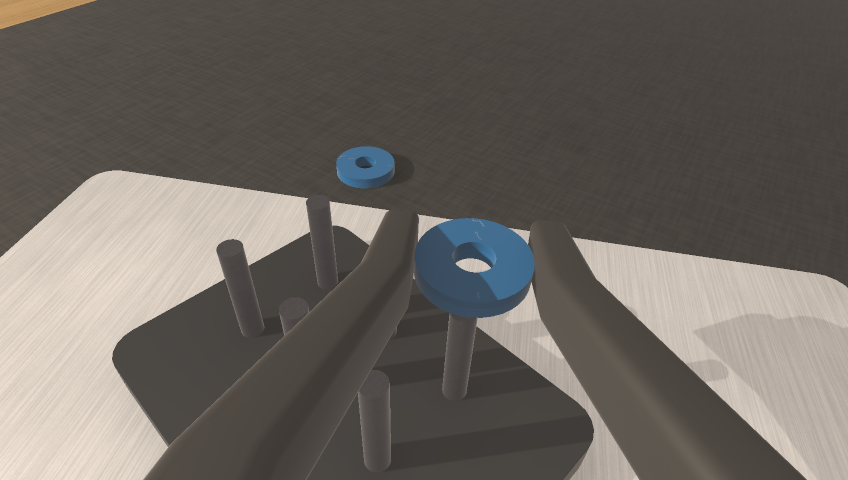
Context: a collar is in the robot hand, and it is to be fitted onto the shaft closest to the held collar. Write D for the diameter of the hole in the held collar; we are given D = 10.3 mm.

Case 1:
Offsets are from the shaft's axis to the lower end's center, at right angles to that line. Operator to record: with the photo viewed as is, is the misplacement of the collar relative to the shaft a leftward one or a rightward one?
Rightward
